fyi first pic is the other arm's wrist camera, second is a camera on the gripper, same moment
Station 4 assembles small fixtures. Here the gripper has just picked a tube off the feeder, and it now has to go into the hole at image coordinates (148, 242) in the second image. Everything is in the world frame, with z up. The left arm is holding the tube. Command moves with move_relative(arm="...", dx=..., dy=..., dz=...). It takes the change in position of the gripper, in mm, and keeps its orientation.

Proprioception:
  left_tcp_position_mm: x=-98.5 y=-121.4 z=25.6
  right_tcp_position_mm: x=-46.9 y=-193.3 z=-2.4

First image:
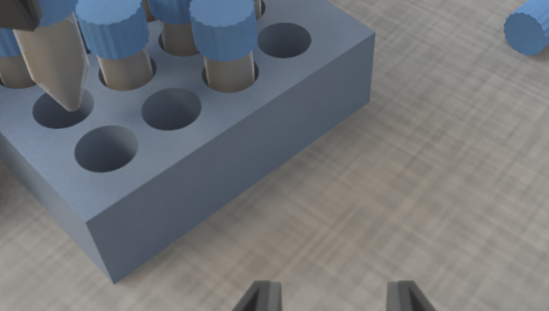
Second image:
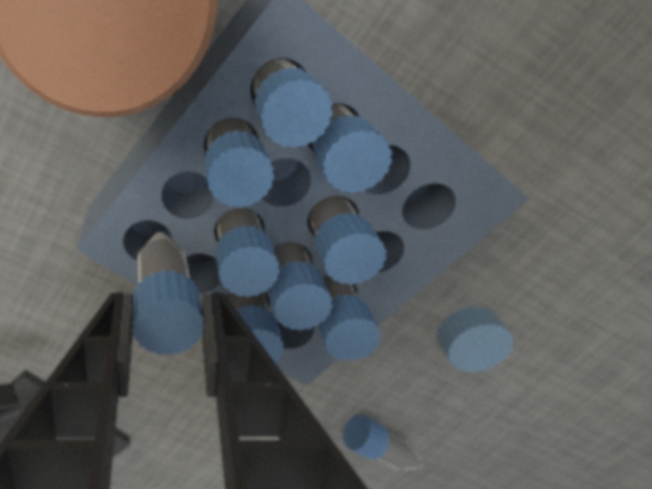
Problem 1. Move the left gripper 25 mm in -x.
move_relative(arm="left", dx=-25.0, dy=0.0, dz=0.0)
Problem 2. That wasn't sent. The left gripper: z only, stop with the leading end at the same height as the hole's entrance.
move_relative(arm="left", dx=0.0, dy=0.0, dz=-10.0)
